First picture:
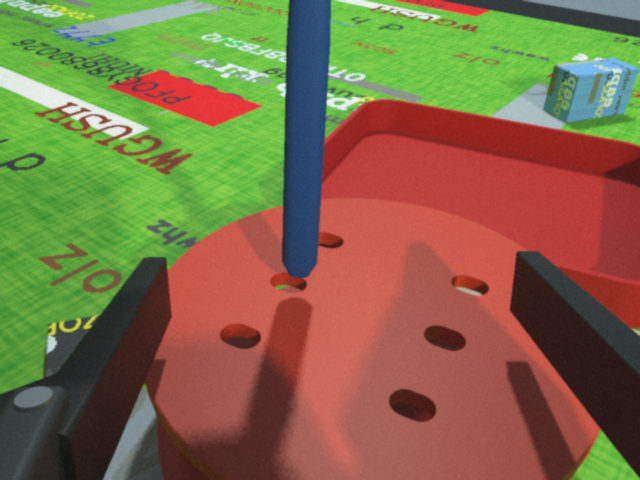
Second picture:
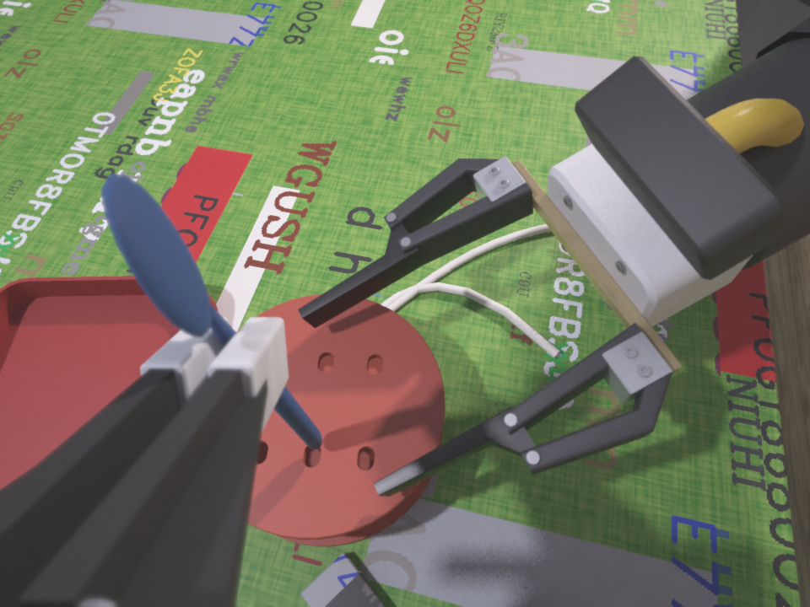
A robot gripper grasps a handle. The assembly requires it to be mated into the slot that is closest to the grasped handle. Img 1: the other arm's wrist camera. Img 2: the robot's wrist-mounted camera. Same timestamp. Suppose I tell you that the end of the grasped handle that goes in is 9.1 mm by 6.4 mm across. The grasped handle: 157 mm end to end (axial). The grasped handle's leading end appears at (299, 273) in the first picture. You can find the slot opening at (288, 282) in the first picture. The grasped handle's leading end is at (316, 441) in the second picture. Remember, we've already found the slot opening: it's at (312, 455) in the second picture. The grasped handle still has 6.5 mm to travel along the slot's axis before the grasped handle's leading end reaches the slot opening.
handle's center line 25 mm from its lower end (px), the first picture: (302, 187)
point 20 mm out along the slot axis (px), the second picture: (302, 443)
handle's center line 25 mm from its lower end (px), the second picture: (302, 424)
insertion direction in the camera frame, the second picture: [0.03, 0.49, 0.87]
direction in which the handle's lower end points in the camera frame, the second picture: [0.07, 0.49, 0.87]
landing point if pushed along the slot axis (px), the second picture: (319, 445)
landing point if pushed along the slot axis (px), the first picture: (298, 292)
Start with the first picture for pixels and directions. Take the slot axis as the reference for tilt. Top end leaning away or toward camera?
away
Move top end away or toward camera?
toward
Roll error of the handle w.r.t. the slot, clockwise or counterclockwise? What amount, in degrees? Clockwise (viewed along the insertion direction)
21° counterclockwise
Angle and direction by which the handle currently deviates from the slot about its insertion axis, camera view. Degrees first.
21° counterclockwise
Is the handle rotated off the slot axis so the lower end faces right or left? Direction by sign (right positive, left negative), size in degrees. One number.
-1
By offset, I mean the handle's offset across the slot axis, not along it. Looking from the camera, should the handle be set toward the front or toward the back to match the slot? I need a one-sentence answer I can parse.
It should be set toward the back.
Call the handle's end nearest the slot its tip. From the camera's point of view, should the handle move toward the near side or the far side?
Toward the far side.
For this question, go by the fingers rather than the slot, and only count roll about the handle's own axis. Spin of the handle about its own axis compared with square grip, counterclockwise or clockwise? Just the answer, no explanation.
counterclockwise
